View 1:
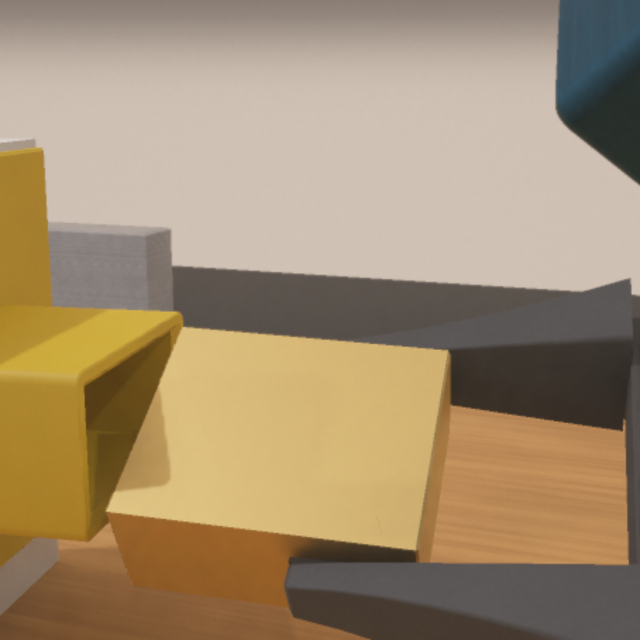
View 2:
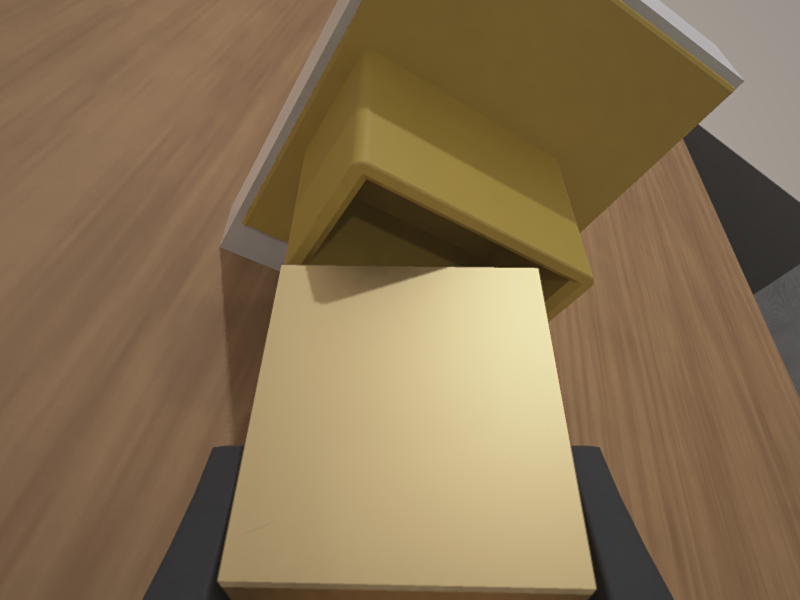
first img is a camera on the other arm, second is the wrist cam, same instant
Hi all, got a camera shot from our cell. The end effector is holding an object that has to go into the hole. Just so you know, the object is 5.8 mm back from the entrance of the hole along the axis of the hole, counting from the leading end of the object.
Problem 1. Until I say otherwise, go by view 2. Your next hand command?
Tilt the object's tail end 2 degrees toward the camera, pivoting on its leading end. Roll it 32 degrees clockwise, as seen from its tail end. Shift the object 0.008 m right and 0.003 m toward the camera. Then guide it straight in.

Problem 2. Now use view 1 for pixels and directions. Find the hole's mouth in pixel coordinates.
x=139, y=415

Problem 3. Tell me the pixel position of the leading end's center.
x=156, y=451

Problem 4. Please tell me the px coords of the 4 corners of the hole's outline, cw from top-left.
x=87, y=389, x=177, y=331, x=181, y=436, x=94, y=517

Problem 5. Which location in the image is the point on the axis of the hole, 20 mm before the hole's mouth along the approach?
x=216, y=420

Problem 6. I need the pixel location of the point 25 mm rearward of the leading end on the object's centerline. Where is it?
x=254, y=462

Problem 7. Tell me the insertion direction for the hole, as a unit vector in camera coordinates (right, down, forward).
[-0.98, -0.04, 0.21]

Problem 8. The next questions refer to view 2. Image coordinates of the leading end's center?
x=408, y=306

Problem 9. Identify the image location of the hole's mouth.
x=440, y=278

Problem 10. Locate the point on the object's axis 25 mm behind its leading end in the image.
x=407, y=394

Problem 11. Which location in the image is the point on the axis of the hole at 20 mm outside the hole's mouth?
x=444, y=341

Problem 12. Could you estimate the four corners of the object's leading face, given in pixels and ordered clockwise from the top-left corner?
x=285, y=265, x=534, y=268, x=516, y=343, x=300, y=340

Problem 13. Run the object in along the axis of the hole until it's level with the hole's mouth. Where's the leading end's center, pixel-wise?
x=408, y=289

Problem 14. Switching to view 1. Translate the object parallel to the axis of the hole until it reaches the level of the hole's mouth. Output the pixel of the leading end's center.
x=133, y=449
